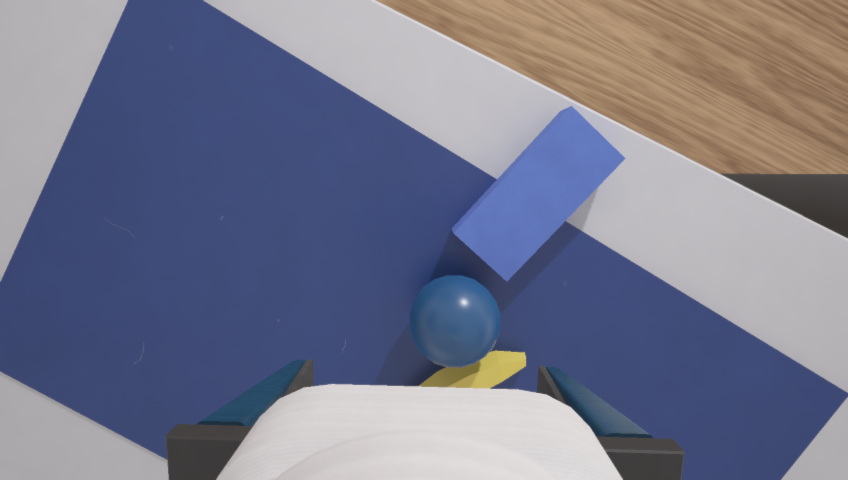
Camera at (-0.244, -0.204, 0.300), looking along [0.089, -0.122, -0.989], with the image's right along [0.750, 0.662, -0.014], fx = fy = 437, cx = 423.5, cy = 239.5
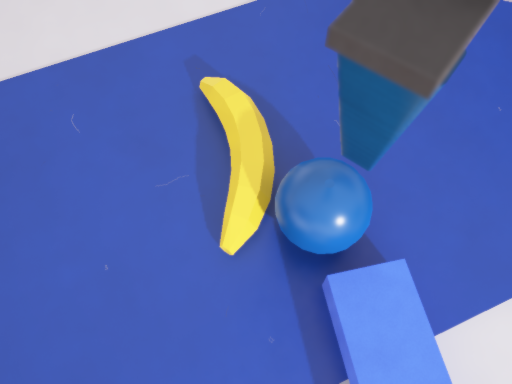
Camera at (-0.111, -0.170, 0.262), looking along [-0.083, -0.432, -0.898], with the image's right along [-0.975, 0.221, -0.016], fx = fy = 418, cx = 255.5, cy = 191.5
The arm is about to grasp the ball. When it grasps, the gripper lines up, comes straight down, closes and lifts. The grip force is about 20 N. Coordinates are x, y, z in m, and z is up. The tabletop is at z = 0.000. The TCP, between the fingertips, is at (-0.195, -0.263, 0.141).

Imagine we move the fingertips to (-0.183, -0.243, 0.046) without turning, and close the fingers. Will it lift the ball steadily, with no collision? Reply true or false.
false
